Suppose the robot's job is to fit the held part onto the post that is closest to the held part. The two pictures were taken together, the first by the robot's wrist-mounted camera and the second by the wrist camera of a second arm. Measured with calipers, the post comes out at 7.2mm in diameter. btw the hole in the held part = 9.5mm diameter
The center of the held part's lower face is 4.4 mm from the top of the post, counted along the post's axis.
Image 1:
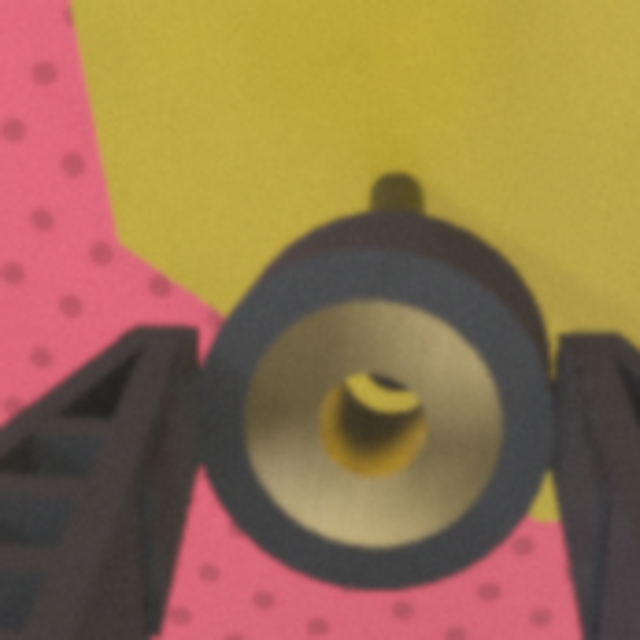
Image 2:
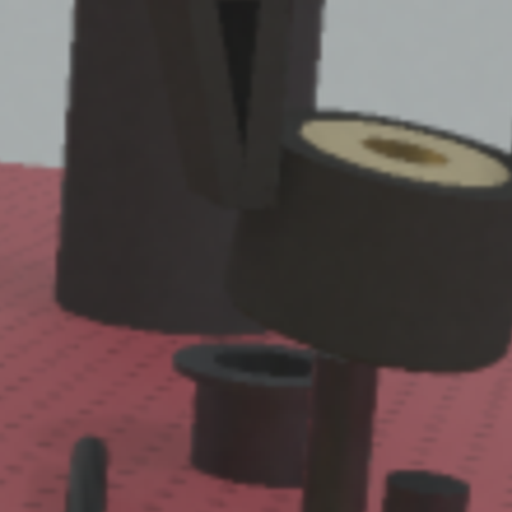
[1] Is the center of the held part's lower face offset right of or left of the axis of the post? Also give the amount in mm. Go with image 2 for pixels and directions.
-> right, 1.2 mm
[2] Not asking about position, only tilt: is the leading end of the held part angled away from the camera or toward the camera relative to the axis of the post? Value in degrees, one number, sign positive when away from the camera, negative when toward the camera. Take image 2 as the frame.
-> 6.4
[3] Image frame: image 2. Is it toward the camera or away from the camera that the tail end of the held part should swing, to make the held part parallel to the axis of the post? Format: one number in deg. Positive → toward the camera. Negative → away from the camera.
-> -6.4
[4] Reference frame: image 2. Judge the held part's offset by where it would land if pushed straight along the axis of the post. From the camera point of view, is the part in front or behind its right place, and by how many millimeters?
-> In front, 1.1 mm
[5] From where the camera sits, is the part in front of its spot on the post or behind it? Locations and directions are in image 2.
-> in front
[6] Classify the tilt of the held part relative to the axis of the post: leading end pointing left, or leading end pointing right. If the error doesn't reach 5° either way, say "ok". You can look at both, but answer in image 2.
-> left
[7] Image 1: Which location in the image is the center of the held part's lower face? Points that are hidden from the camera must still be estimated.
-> (391, 365)
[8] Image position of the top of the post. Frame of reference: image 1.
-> (398, 360)
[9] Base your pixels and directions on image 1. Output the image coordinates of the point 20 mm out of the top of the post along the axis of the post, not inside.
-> (399, 453)
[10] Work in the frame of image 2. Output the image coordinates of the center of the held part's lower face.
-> (362, 318)
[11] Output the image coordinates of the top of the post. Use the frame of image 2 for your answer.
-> (347, 353)
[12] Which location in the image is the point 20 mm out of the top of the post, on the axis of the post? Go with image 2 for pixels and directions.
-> (363, 177)
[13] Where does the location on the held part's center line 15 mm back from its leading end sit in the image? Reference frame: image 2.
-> (394, 191)
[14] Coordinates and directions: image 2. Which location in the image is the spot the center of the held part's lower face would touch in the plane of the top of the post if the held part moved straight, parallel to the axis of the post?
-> (358, 357)
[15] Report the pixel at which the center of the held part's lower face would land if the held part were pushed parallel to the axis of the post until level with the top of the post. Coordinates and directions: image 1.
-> (391, 347)
